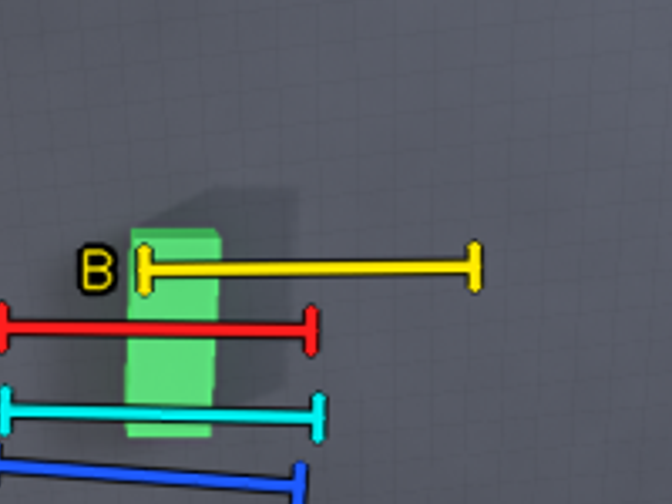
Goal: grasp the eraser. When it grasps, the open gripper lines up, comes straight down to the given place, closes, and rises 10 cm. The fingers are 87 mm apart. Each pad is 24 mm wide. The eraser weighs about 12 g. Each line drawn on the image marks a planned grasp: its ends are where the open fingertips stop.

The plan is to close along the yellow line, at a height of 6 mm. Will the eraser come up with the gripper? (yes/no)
no
